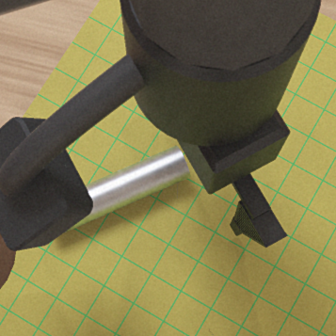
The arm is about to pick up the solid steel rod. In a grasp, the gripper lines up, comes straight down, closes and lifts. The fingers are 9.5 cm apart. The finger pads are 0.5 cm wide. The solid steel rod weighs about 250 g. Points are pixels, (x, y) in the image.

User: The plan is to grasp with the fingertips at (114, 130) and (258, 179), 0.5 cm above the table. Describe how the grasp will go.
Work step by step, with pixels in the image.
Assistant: Way in: clear.
The fingers overlap it by 1.5 cm from their tips.
They only catch its edge, so the first finger pushes it aside.
Answer: A finger catches its edge, and pushes it aside.
